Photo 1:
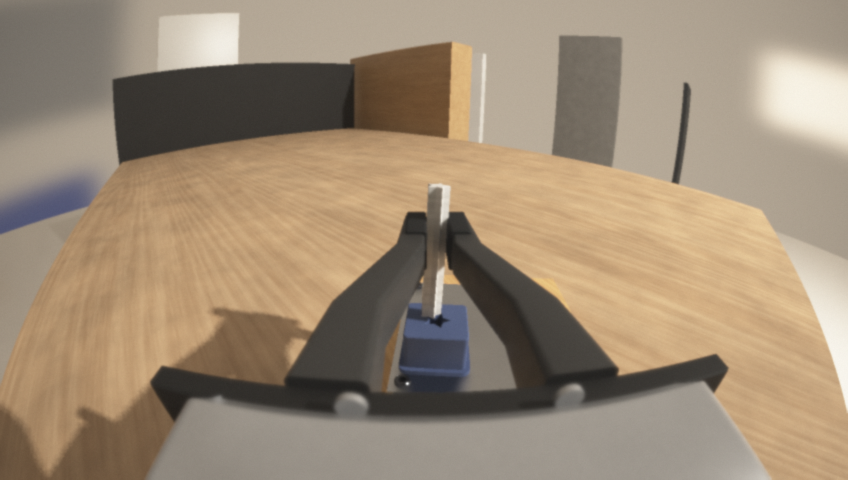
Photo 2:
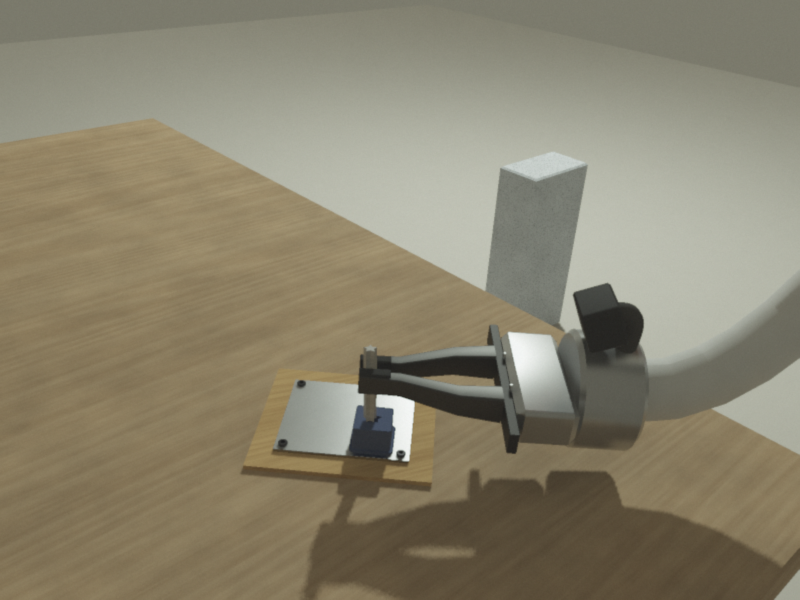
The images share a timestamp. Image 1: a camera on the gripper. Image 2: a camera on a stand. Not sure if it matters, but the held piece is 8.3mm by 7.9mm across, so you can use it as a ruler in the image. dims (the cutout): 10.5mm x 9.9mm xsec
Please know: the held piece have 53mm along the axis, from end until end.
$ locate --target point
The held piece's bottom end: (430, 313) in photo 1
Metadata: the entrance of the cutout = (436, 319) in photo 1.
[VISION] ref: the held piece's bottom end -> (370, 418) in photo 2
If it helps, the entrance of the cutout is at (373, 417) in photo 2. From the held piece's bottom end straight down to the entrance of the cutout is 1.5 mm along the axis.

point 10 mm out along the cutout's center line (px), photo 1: (438, 299)
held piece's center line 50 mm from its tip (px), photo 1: (437, 194)
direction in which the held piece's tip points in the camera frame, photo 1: [-0.05, 0.94, 0.34]
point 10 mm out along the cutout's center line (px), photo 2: (374, 405)
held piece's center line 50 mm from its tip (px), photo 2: (370, 352)
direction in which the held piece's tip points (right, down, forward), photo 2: [-0.02, 0.88, 0.47]
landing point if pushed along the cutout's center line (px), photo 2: (369, 420)
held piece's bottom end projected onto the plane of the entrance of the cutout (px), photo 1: (430, 316)

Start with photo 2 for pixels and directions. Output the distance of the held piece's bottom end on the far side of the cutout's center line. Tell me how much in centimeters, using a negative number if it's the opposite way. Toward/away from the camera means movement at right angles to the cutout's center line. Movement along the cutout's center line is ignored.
-0.27

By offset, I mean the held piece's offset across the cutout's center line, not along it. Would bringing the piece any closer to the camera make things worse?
Yes

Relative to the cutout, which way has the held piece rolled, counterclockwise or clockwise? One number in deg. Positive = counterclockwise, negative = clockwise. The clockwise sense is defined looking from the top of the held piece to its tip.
4

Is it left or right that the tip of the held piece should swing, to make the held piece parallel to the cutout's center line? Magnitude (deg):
left, 2°

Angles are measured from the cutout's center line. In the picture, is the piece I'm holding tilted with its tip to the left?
No

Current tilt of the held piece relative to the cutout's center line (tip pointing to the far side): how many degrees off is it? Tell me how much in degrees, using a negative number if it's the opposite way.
-1

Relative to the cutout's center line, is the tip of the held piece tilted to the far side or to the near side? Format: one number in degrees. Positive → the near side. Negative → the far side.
1
